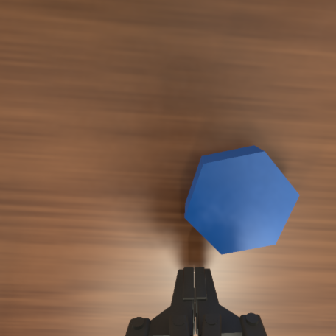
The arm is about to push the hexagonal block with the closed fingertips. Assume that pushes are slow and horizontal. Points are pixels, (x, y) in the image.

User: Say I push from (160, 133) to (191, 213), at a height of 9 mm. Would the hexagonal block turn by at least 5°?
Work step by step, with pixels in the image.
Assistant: In the image, it goes mostly down.
The center of mass is at (237, 199).
The push's line passes left of the center of mass.
Pushing down, left of the center of mass, turns it counterclockwise.
Answer: Yes.
